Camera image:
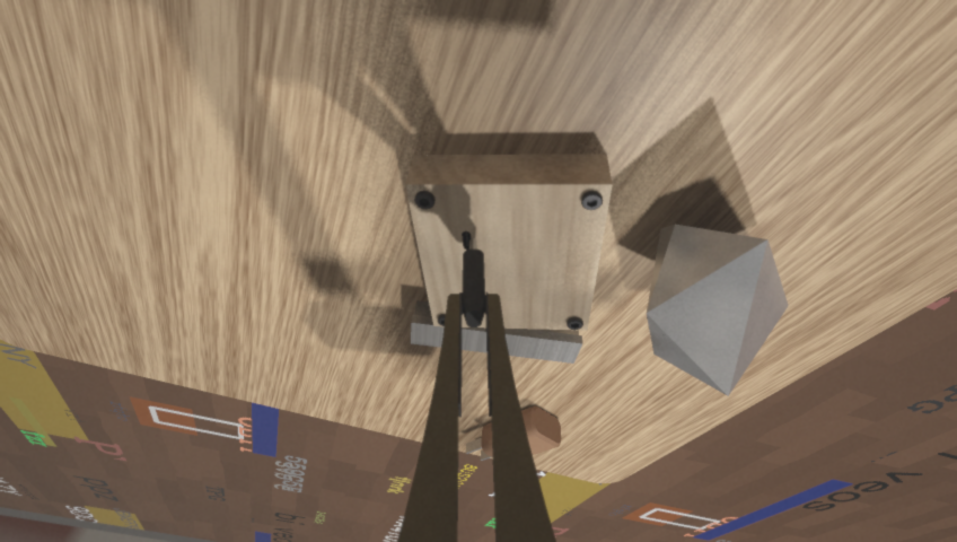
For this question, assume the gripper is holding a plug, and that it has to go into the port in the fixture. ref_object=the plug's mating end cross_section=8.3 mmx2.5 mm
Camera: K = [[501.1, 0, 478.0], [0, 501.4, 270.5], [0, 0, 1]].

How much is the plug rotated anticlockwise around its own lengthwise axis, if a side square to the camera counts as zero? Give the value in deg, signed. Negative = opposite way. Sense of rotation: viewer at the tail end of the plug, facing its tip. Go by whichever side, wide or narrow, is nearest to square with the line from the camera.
0

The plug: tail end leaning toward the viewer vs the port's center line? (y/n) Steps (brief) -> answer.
Tip at (473, 247)
30 mm back along its center line: (473, 309)
If it were straight, that would be at (465, 317)
The difference has a component of 8.0 px toward the viewer
At about 2.07 px/mm, that's 8.0 / 2.07 = 3.9 mm
Its tail end leans asin(3.9 / 30) = 7° that way, so its tip points away from the viewer
Final answer: Yes

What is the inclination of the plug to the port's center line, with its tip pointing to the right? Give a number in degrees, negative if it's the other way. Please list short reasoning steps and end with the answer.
Tip at (473, 247)
30 mm back along its center line: (473, 309)
If it were straight, that would be at (465, 317)
The difference has a component of 7.4 px to the right
At about 3.35 px/mm, that's 7.4 / 3.35 = 2.2 mm
Its tail end leans asin(2.2 / 30) = 4° that way, so its tip points to the left
Final answer: -4

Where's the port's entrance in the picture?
(466, 240)

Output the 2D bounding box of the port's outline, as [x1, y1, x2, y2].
[461, 231, 472, 250]

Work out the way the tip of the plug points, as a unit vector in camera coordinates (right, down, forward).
[-0.01, -0.64, 0.77]

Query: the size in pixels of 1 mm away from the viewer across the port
2.1

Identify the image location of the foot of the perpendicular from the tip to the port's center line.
(466, 244)

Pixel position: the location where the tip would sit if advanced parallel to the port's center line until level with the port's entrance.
(473, 244)
